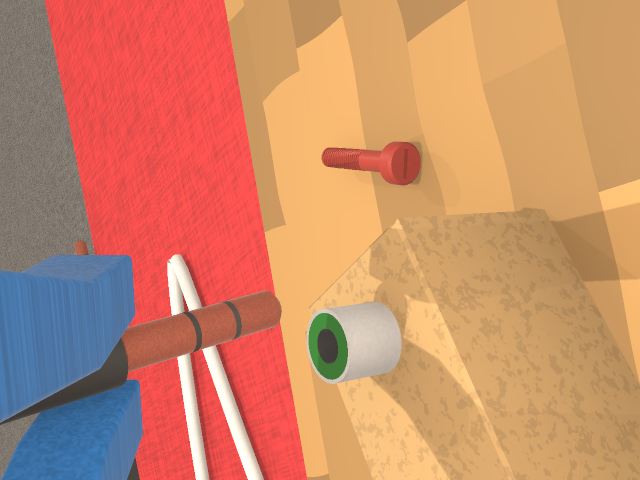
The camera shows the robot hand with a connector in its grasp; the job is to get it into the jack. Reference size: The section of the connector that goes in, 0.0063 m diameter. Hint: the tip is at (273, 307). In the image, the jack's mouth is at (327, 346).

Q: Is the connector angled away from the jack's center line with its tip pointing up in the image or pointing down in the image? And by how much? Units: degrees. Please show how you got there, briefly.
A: Tip at (273, 307)
20 mm back along its center line: (171, 337)
If it were straight, that would be at (163, 321)
The difference has a component of 16.6 px down in the image
At about 6.51 px/mm, that's 16.6 / 6.51 = 2.5 mm
Its tail end leans asin(2.5 / 20) = 7° that way, so its tip points up in the image
Answer: up, 7 degrees

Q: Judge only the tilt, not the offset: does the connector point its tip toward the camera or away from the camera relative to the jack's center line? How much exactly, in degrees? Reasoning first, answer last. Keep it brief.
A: If it were straight, the connector would be seen about 59° from end-on
It's seen about 54° from end-on
Its tail end leans 59 - 54 = 5° toward the camera, so its tip points away from the camera
Answer: away, 5 degrees

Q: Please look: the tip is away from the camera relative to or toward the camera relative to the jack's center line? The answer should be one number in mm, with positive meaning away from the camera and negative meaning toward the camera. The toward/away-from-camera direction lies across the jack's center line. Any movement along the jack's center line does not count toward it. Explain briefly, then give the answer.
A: Tip at (273, 307), jack at (327, 346)
Gap along the axis ≈ 17.6 mm
Pushed straight in, it lands at (355, 296)
Its miss has a component of 35.0 px toward the camera
Scale that way ≈ 3.14 px/mm
Offset = 35.0 / 3.14 = 11.1 mm
Answer: -11.1
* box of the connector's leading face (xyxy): [265, 294, 281, 320]
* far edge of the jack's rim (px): (317, 347)
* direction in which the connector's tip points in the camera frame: [0.75, -0.17, 0.64]
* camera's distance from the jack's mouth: 15.4 cm
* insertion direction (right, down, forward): [0.82, -0.06, 0.58]
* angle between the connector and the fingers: 48 degrees
